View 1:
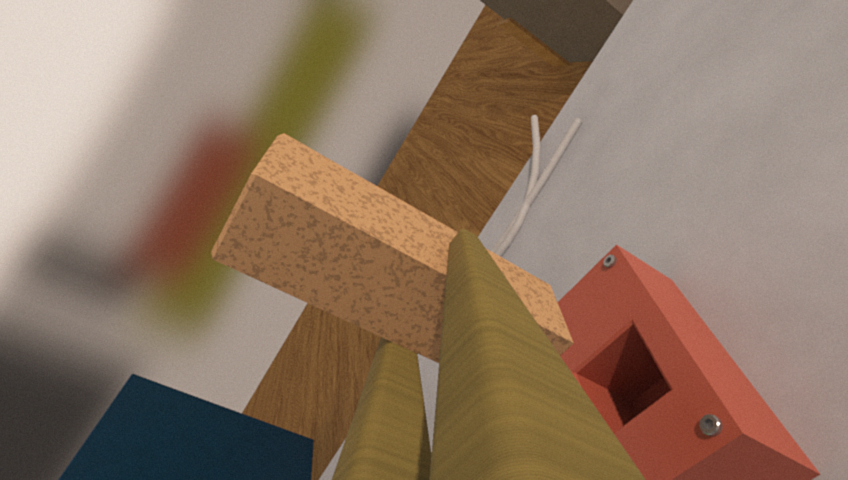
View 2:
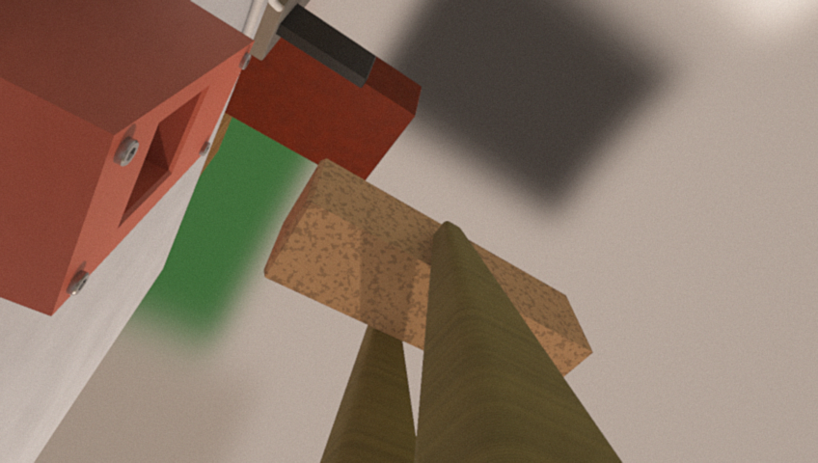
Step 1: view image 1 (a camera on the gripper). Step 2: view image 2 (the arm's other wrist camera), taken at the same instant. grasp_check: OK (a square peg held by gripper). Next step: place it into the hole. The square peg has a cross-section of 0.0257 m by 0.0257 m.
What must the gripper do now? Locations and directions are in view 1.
It's lined up and straight, so slide it straight in.

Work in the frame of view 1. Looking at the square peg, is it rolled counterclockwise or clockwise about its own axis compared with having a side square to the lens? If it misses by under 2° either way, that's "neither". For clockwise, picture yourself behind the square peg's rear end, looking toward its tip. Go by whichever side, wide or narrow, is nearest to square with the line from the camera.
clockwise

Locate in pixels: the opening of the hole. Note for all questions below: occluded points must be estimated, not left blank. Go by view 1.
[616, 379]

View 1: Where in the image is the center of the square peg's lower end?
[535, 340]

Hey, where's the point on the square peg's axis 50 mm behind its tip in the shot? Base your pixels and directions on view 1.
[395, 268]

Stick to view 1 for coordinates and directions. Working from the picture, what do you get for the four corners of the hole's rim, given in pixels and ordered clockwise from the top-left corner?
[574, 372], [631, 322], [668, 388], [599, 440]

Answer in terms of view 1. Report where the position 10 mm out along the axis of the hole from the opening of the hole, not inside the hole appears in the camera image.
[593, 368]

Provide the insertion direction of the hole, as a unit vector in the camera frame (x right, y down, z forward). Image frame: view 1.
[0.83, 0.46, 0.31]

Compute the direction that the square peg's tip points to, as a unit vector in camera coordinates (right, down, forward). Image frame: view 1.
[0.83, 0.46, 0.31]

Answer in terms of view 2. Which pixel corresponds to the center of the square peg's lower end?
[293, 213]

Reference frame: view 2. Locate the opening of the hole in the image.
[166, 152]

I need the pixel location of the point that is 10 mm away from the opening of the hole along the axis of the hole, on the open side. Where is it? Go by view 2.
[206, 173]

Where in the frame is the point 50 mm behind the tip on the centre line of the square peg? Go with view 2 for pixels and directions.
[446, 292]

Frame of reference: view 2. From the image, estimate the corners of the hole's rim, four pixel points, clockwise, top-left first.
[159, 125], [207, 88], [171, 172], [120, 223]

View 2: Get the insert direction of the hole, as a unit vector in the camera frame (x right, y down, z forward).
[-0.83, -0.46, -0.31]

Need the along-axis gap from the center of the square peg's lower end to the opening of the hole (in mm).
33.2 mm

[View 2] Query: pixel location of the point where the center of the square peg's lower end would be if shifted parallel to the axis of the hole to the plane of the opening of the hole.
[168, 148]

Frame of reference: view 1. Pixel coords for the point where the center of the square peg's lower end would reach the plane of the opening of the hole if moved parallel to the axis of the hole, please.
[613, 380]
